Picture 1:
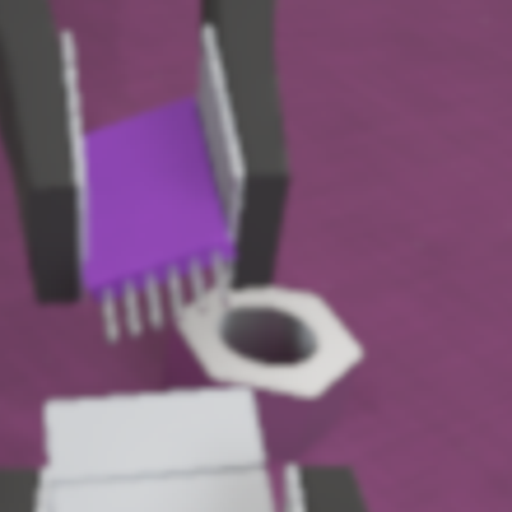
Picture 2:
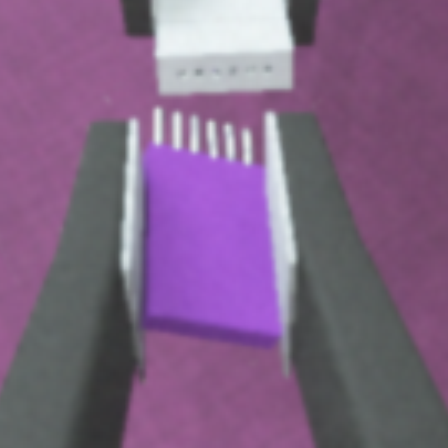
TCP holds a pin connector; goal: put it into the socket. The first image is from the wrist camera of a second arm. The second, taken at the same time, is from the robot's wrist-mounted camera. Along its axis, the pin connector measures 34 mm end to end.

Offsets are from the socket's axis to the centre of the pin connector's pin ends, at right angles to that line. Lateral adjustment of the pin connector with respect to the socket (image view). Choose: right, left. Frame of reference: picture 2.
Right

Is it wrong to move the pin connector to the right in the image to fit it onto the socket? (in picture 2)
No

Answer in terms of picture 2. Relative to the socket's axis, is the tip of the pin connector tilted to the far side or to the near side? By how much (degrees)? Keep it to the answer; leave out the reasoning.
Near side, 6°

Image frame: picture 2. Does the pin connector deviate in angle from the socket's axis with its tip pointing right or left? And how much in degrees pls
0°

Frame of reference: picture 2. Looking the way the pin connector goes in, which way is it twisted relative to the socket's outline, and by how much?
Clockwise, 22°

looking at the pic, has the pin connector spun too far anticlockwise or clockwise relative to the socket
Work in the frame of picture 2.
clockwise

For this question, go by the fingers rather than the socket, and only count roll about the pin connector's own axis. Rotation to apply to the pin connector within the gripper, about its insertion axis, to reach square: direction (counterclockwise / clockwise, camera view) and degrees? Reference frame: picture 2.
counterclockwise, 22°
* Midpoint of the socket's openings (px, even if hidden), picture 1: (147, 416)
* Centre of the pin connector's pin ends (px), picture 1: (168, 322)
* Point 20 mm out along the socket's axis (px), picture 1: (127, 265)
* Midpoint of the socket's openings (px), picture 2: (225, 72)
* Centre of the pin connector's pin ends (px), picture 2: (203, 121)
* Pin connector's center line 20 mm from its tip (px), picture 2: (208, 235)
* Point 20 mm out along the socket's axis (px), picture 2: (232, 160)
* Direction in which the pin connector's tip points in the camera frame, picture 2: [-0.01, -0.66, 0.75]
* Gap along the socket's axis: 11.7 mm
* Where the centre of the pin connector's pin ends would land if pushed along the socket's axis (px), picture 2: (201, 73)
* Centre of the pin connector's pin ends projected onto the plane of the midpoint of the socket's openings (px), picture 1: (182, 413)
